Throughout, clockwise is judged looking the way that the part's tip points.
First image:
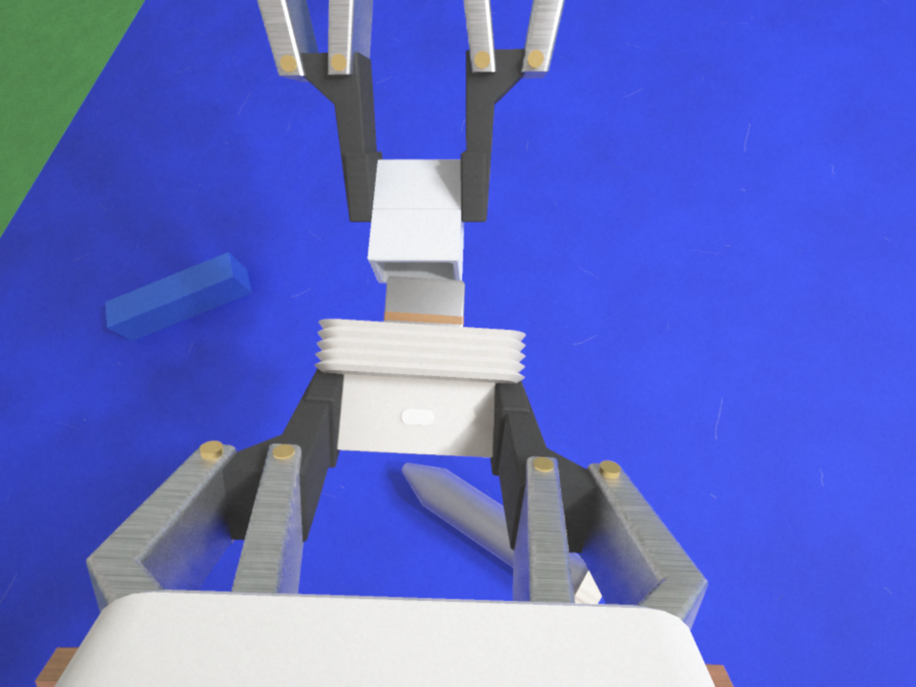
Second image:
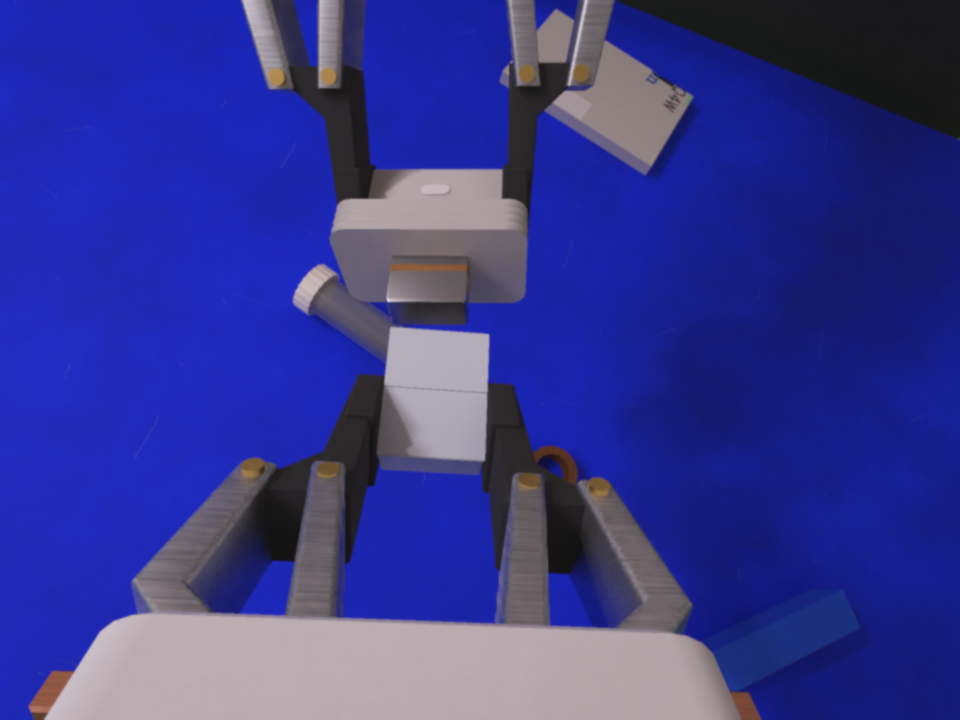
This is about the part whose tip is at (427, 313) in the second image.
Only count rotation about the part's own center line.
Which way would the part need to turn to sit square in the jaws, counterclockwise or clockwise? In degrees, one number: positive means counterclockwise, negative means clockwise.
0
